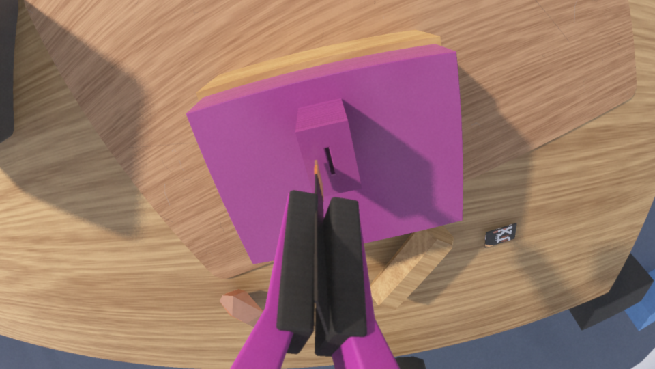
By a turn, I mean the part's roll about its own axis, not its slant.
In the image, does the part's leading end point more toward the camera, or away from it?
away
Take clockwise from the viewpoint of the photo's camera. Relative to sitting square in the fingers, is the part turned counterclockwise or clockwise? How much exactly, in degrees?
counterclockwise, 24°
